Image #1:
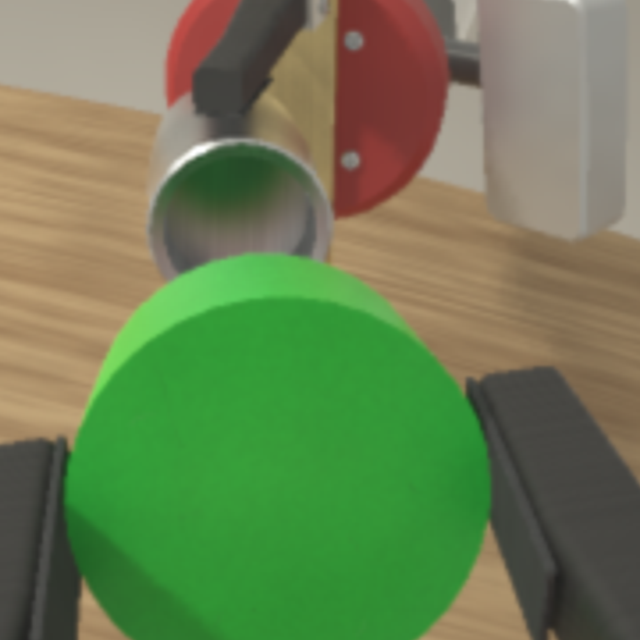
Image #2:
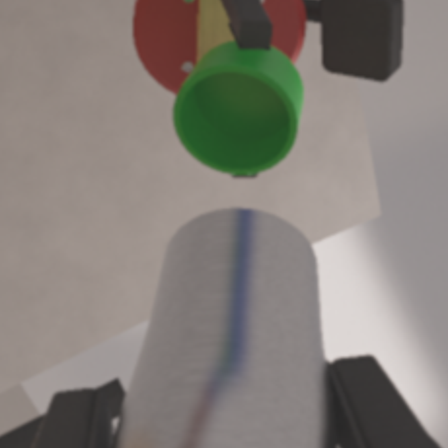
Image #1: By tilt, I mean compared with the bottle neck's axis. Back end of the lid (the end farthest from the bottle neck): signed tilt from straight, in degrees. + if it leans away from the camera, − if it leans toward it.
-7°
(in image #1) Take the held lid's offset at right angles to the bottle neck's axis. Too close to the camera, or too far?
Too far.
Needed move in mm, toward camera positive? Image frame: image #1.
5.0 mm
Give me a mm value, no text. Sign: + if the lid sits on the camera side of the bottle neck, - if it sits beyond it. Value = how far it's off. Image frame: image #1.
-5.0
